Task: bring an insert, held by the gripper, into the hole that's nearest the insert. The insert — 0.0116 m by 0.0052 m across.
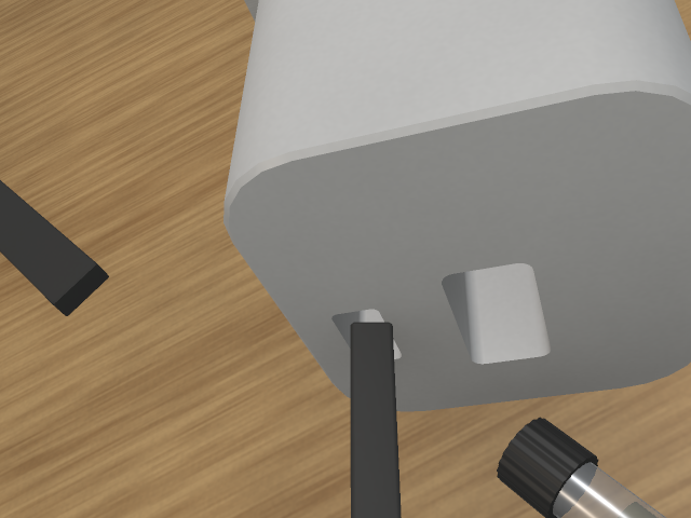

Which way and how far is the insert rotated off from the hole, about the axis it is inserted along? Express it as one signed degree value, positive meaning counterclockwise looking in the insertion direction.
-18°
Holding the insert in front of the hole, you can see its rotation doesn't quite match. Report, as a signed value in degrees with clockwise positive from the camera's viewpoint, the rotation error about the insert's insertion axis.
+18 degrees
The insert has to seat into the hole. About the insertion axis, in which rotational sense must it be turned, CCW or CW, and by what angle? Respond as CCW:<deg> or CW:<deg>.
CCW:18
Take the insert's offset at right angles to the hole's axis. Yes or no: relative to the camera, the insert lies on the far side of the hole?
Yes
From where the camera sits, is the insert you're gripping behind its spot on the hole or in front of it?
Behind
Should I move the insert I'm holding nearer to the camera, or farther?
I should move it nearer.
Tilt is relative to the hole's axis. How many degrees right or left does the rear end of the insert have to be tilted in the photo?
2° left.
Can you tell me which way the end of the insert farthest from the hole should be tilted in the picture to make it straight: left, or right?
Left
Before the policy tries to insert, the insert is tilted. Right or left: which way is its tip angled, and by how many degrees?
Left, 2 degrees
